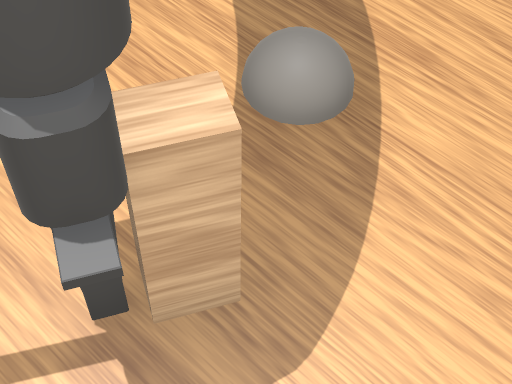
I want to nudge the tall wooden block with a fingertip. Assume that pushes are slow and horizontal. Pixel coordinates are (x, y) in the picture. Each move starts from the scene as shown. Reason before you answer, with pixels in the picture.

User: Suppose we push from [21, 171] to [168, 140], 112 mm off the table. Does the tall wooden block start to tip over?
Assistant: Center of mass: [182, 211]
The push is 112 mm up, and the edge of the base is 22 mm past the center of mass.
Tipping takes table friction over about 0.2, and most tables have more.
Answer: Yes.

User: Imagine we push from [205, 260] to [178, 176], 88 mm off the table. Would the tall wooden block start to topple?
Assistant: Center of mass: [182, 211]
The push is 88 mm up, and the edge of the base is 17 mm past the center of mass.
Tipping takes table friction over about 0.2, and most tables have more.
Answer: Yes.
